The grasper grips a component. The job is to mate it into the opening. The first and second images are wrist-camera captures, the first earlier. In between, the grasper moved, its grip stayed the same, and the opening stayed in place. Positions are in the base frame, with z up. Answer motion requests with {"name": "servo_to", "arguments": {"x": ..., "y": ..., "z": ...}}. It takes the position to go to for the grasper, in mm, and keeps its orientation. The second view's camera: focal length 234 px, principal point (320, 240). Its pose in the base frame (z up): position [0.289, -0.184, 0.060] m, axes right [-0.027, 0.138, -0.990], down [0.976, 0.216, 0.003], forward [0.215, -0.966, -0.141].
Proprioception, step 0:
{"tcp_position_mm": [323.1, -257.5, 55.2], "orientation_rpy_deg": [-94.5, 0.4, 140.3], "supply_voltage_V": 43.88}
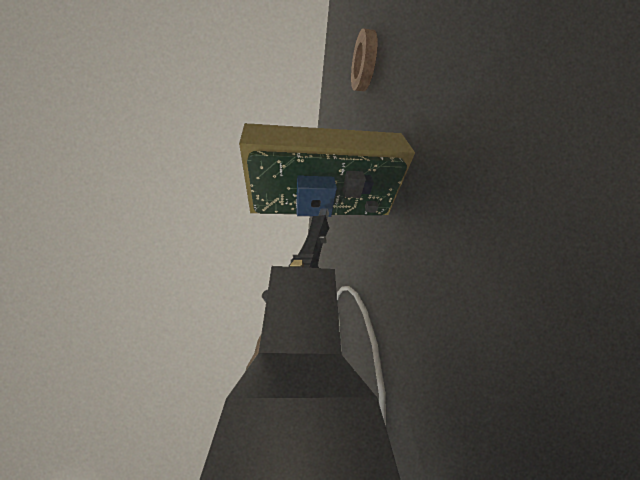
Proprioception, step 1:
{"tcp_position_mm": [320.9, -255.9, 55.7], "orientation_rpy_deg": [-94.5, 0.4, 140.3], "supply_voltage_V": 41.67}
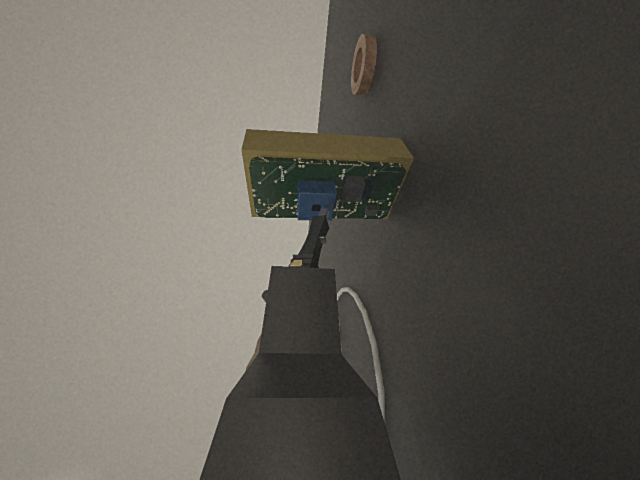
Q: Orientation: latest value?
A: [-94.5, 0.4, 140.3]
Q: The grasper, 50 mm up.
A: {"name": "servo_to", "arguments": {"x": 320.9, "y": -255.9, "z": 105.7}}
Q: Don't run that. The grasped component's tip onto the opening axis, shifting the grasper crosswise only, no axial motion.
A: {"name": "servo_to", "arguments": {"x": 321.3, "y": -256.2, "z": 59.4}}
